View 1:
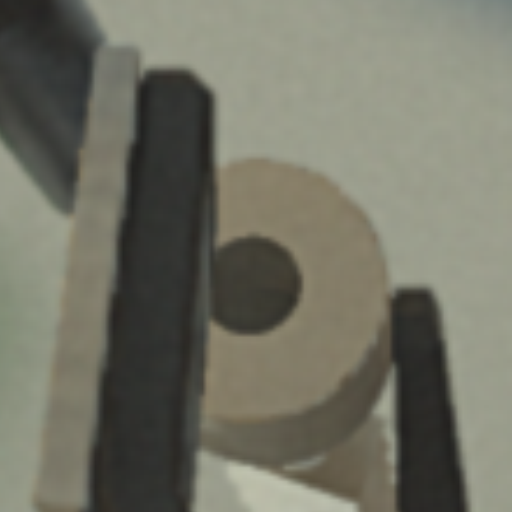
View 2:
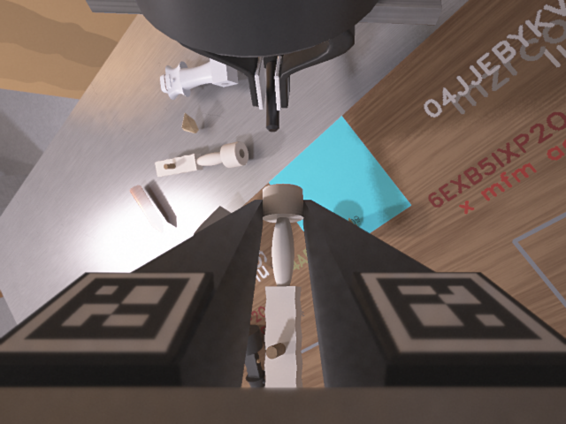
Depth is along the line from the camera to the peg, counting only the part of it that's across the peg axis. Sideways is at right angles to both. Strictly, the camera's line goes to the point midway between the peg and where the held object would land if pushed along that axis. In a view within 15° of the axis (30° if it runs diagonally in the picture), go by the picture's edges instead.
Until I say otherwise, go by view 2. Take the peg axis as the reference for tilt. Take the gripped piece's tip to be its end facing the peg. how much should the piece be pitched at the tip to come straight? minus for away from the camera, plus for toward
+5°
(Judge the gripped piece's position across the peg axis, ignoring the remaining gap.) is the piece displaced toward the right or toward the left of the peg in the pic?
toward the right
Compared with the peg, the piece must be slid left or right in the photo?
Left
